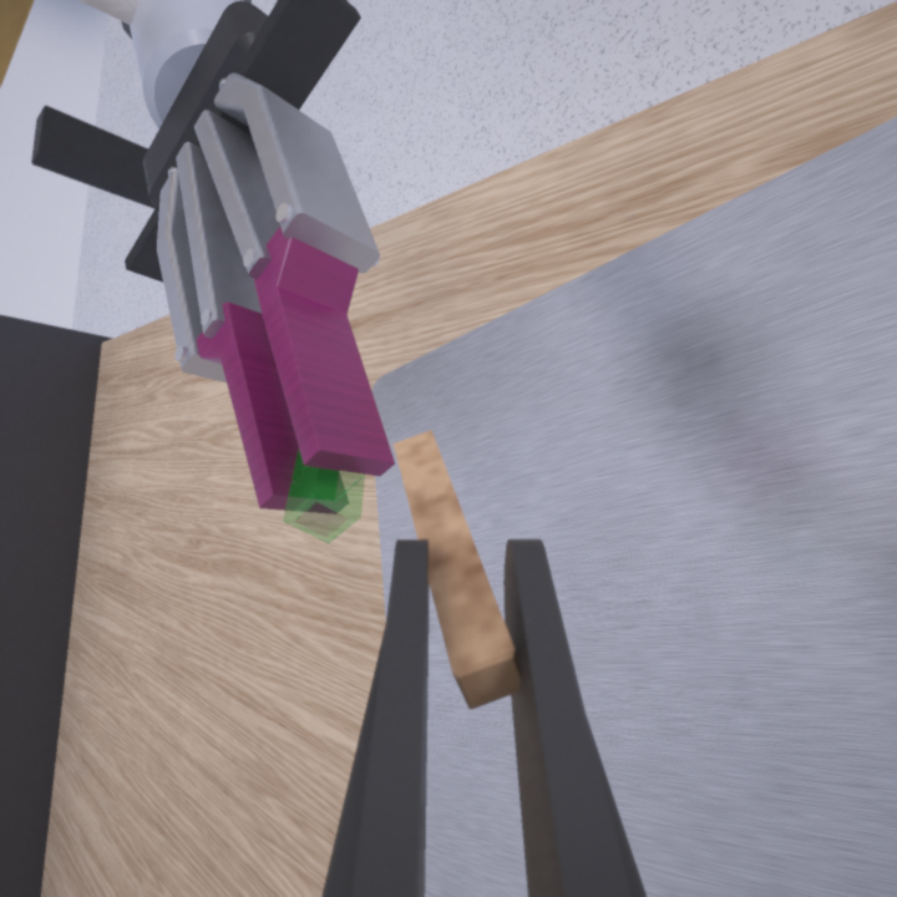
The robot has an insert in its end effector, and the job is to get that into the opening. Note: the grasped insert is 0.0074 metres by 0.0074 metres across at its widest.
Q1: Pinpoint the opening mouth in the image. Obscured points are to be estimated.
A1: (321, 520)
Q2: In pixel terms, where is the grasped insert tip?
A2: (418, 451)
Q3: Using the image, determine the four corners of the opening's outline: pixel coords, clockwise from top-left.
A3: (294, 522), (316, 502), (349, 519), (326, 538)
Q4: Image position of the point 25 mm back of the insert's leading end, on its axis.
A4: (445, 537)
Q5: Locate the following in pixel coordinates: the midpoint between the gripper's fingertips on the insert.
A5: (466, 556)
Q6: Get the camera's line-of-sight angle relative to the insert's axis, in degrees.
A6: 32.8
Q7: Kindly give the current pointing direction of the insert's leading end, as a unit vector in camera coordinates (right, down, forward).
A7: [-0.21, -0.51, 0.83]
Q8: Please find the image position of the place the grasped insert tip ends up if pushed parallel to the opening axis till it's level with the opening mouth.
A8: (418, 436)
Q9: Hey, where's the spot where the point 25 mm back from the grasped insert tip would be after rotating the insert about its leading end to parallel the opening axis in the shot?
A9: (417, 563)
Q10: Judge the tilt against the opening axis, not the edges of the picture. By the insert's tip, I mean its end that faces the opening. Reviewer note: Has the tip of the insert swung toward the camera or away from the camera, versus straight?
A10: The tip has swung 12.8° away from the camera.
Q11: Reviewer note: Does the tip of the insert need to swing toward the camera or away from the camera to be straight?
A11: The tip needs to swing 12.8° toward the camera.
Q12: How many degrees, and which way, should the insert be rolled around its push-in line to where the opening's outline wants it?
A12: 32.4° counterclockwise.
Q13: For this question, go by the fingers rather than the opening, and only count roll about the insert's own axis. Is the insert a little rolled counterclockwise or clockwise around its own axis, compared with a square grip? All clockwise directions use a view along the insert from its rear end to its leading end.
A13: counterclockwise
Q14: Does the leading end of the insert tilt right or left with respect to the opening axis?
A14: left
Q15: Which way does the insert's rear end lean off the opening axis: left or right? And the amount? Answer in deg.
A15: 8.2 degrees right
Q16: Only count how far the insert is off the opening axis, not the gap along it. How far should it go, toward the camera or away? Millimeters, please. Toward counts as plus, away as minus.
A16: -27 mm
